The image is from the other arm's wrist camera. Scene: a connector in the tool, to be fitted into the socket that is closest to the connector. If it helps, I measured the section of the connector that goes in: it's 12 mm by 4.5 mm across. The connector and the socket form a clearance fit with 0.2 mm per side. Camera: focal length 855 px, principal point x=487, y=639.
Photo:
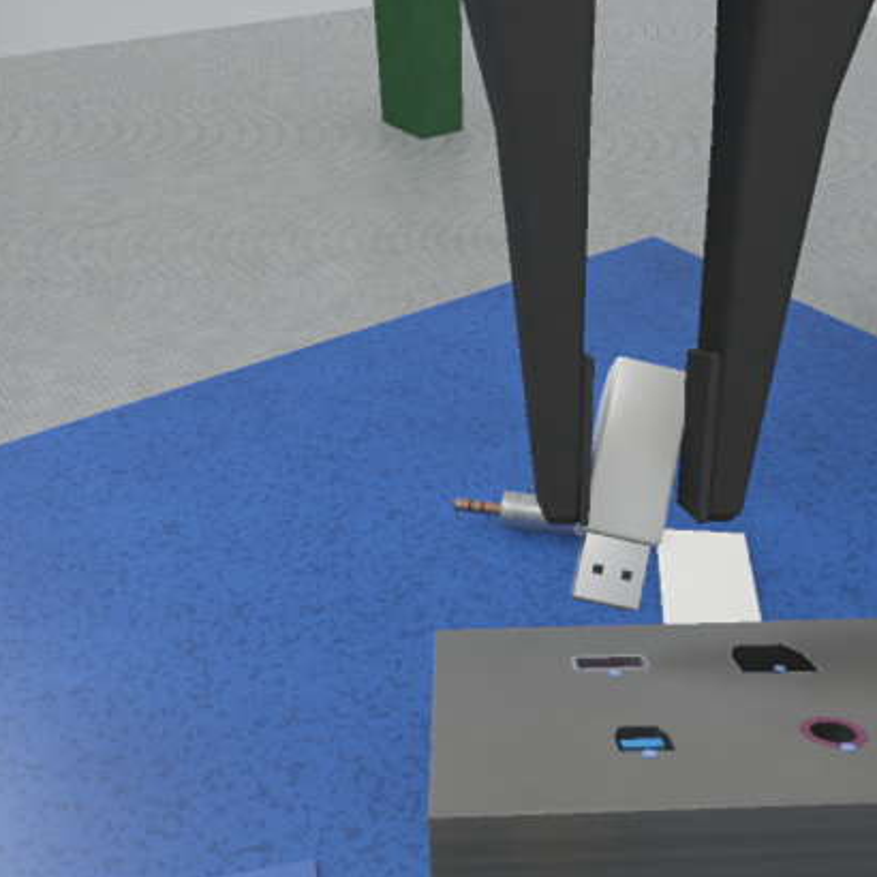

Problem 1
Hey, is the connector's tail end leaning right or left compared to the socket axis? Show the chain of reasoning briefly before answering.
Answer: Tip at x=603, y=604
30 mm back along its center line: x=635, y=442
If it were straight, that would be at x=610, y=435
The difference has a component of 26.0 px right
At about 5.8 px/mm, that's 26.0 / 5.8 = 4.5 mm
Its tail end leans asin(4.5 / 30) = 9° that way, so its tip points left
Final answer: Right
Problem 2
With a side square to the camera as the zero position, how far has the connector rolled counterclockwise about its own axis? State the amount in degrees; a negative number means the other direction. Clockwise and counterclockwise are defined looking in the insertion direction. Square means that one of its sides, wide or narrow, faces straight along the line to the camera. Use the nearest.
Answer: 12
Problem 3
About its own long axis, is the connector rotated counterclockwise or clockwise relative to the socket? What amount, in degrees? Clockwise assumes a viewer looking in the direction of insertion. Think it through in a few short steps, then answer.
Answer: Across its tip, its midline runs from x=571, y=597 to x=635, y=611
Matched to the socket, that would run from x=571, y=597 to x=635, y=611
So it's rolled about 0°
Final answer: 0 degrees
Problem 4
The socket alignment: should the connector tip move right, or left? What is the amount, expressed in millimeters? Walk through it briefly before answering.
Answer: Tip at x=603, y=604, socket at x=610, y=662
Gap along the axis ≈ 11.6 mm
Pushed straight in, it lands at x=600, y=662
Its miss has a component of 9.1 px left
Scale that way ≈ 5.43 px/mm
Offset = 9.1 / 5.43 = 1.7 mm
Final answer: Right, 1.7 mm
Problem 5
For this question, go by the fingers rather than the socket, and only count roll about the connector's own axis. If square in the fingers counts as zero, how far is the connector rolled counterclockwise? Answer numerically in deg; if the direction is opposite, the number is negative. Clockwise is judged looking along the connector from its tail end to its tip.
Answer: 3
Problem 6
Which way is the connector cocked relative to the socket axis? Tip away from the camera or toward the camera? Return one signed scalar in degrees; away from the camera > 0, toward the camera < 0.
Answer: -26
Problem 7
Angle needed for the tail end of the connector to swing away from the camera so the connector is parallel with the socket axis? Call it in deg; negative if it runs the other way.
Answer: -26
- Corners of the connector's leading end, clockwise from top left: x=568, y=598, x=573, y=596, x=638, y=610, x=632, y=611
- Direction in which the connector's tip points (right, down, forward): [-0.20, 0.98, -0.03]
